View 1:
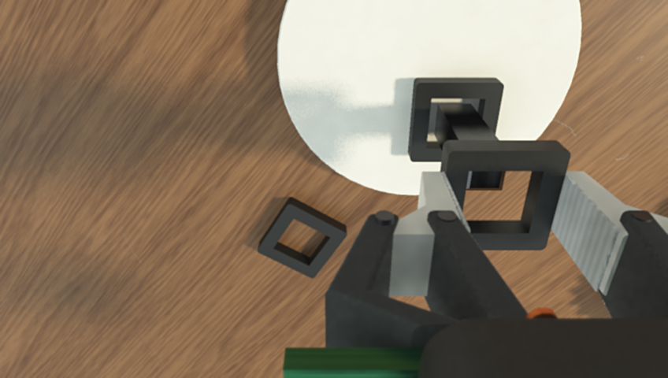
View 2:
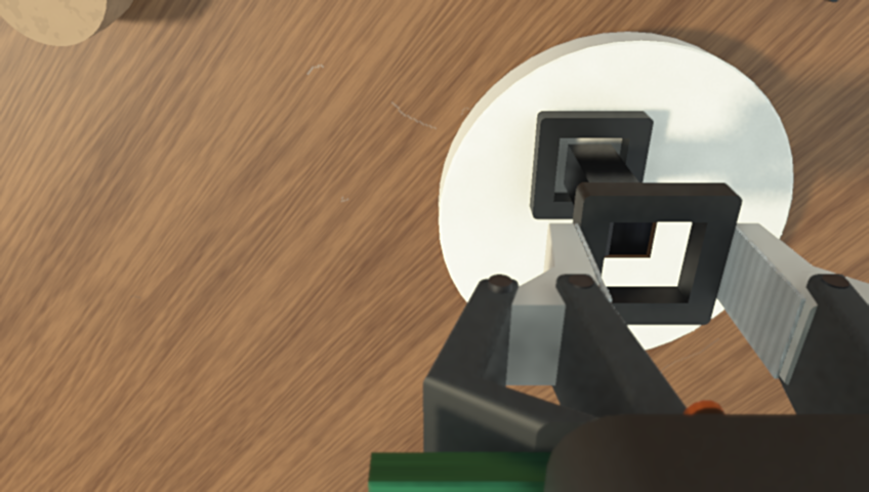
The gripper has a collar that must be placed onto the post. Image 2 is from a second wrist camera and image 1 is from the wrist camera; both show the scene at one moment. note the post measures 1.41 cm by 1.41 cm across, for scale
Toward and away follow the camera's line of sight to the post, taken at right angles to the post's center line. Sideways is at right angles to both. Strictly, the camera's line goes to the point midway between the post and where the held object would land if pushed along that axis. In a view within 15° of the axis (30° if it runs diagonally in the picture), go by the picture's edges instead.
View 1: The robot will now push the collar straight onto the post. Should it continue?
Yes. It's lined up and straight, so guide it straight on.
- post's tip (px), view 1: (486, 174)
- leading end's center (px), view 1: (492, 190)
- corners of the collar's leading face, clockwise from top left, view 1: (443, 139), (560, 139), (536, 236), (431, 236)
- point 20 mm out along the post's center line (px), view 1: (505, 206)
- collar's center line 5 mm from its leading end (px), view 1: (497, 198)
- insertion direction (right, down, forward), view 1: [0.00, -0.49, 0.87]
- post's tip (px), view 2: (630, 238)
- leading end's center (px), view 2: (640, 248)
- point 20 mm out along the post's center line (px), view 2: (654, 279)
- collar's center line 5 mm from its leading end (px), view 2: (647, 258)
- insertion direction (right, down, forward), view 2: [0.00, -0.49, 0.87]
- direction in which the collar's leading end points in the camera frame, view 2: [0.00, -0.49, 0.87]
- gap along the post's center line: 8.0 mm
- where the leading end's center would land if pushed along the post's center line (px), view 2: (631, 233)
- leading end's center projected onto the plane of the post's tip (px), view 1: (485, 179)
